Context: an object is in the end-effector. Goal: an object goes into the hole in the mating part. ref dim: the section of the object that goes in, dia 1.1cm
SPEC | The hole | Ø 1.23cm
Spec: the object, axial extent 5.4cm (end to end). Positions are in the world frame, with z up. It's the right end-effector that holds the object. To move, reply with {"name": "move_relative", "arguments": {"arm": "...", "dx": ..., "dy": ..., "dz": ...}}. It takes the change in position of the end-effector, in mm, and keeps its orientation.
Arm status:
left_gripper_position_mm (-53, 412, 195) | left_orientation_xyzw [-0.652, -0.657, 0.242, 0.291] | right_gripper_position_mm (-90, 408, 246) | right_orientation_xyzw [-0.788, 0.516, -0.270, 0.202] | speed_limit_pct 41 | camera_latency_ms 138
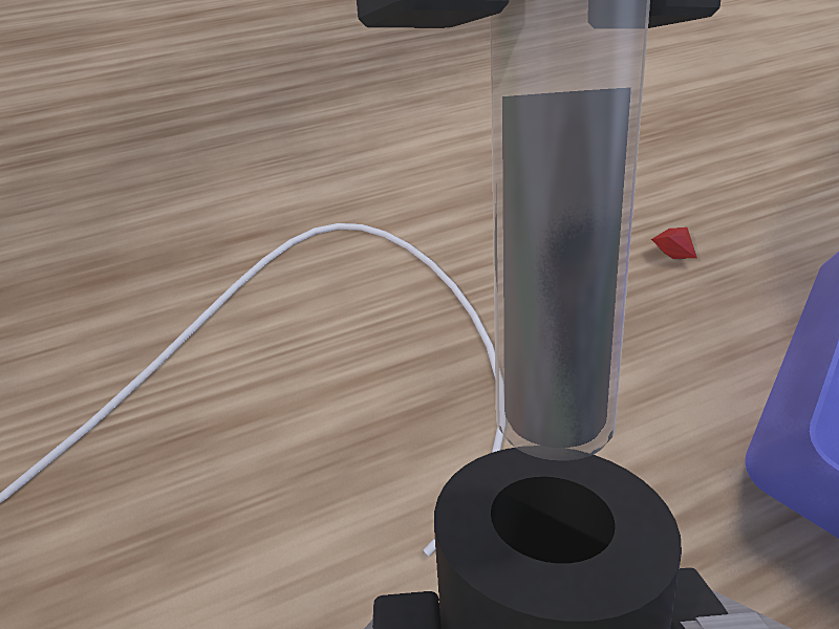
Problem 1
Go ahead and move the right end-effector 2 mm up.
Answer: {"name": "move_relative", "arguments": {"arm": "right", "dx": 0, "dy": 0, "dz": 2}}

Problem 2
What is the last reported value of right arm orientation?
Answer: [-0.788, 0.516, -0.270, 0.202]
